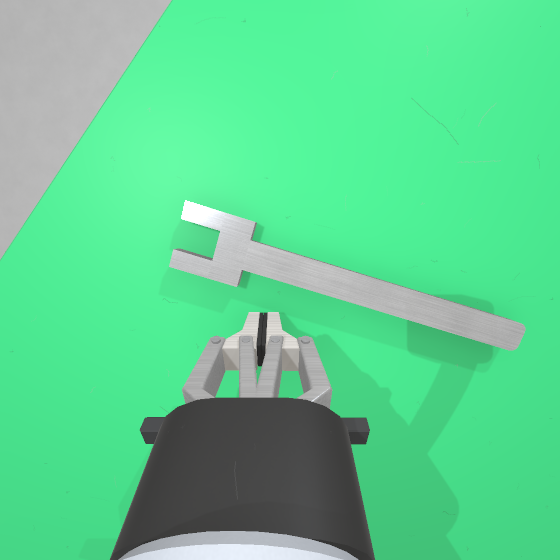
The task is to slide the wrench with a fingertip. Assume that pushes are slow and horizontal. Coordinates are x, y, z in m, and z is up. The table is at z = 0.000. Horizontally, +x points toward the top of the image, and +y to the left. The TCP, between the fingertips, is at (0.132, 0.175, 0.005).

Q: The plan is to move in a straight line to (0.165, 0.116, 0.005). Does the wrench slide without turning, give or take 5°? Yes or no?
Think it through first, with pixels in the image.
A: The push goes from (264, 322) to (364, 267).
In the image, it goes mostly right.
The center of mass is at (336, 281).
The push's line passes through the center of mass.
Pushing right, through the center of mass, slides it with almost no turn.
Answer: Yes
